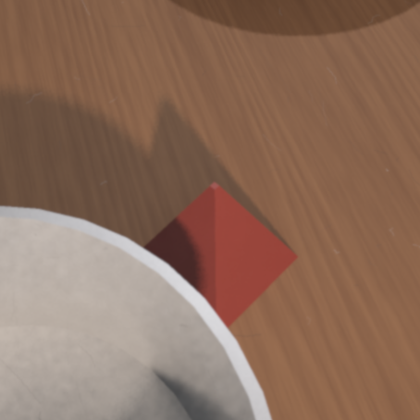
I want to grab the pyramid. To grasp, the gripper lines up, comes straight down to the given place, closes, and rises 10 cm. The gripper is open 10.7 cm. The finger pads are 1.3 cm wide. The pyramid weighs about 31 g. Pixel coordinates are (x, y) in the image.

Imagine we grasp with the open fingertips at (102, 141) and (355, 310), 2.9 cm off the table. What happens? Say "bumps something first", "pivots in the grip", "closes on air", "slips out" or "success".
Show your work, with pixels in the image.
Way in: clear.
The fingers overlap it by 1.9 cm from their tips.
Width at the pads: 1.9 cm
Once gripped, the pads press on it about 25° from head-on.
Weight: about 31 g
Center of mass: (213, 242), 0.1 cm horizontally from the middle of where it's gripped
The pads can hold that.
Answer: success
